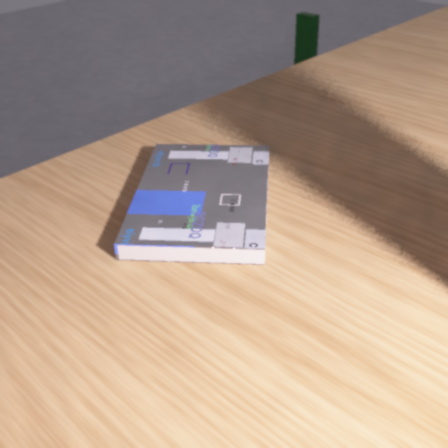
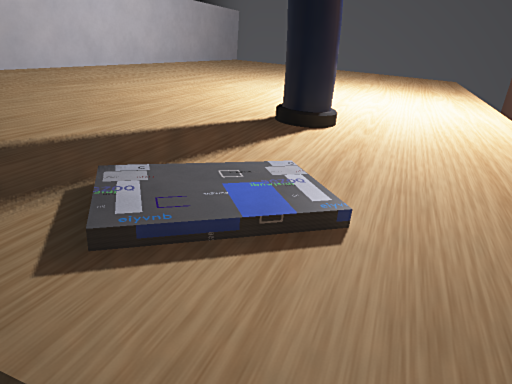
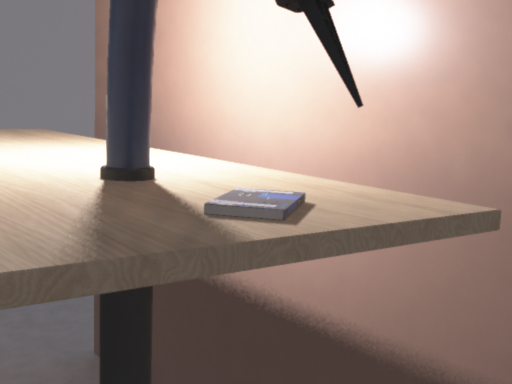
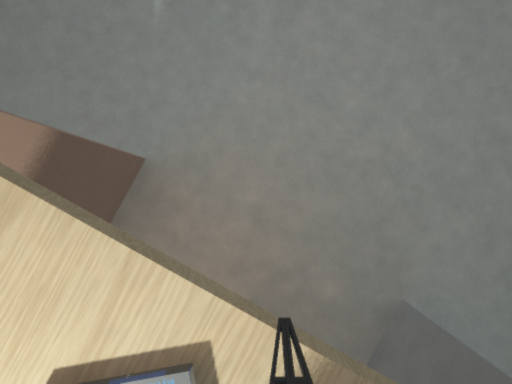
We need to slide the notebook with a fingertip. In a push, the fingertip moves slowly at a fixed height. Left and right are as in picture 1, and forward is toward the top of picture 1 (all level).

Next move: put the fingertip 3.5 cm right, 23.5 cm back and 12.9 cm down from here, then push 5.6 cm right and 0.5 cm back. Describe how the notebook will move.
It slides, and turns counterclockwise by about 15° (seen from above).
